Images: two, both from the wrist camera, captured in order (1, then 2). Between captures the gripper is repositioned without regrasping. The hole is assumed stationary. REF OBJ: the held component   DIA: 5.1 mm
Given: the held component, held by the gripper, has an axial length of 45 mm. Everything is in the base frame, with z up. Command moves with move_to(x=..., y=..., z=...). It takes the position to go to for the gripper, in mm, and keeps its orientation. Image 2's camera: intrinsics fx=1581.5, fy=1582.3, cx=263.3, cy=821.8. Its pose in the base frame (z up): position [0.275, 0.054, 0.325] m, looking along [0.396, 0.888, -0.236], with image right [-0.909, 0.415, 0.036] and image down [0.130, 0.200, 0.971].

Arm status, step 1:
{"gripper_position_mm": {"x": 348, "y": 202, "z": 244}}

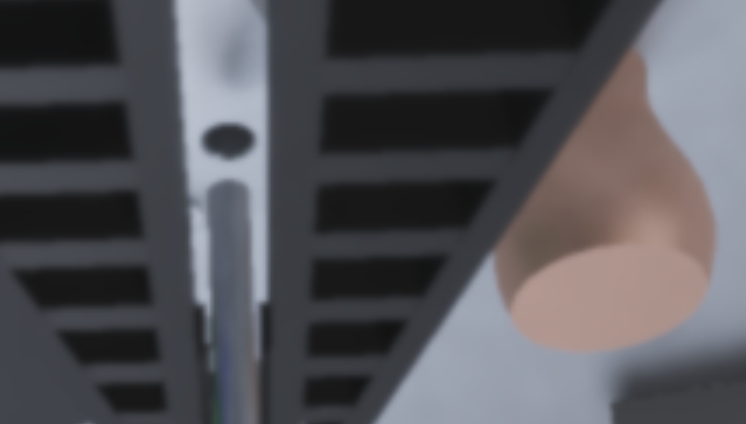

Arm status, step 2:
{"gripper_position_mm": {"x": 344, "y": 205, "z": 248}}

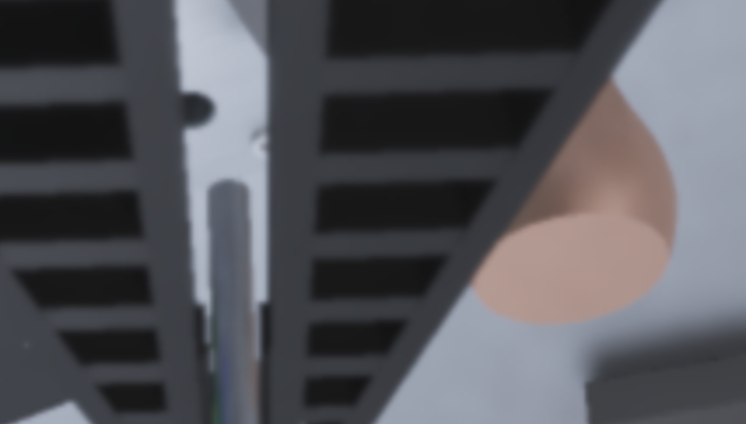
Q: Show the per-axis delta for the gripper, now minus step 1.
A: {"x": -4, "y": 3, "z": 4}
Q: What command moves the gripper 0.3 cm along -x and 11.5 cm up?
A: move_to(x=341, y=205, z=363)
